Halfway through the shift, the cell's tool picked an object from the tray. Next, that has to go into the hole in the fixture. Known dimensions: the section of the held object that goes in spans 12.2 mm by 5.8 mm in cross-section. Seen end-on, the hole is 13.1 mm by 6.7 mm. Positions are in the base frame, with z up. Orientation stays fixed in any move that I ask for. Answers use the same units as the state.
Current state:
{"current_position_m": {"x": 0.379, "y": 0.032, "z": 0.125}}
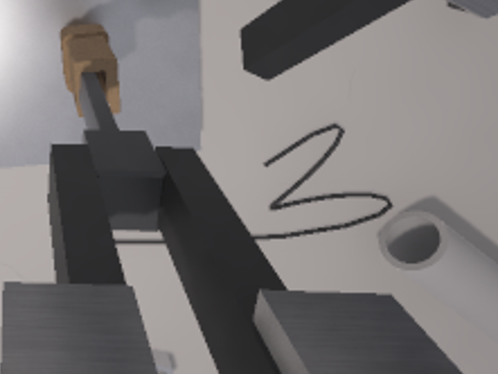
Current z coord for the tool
0.125 m
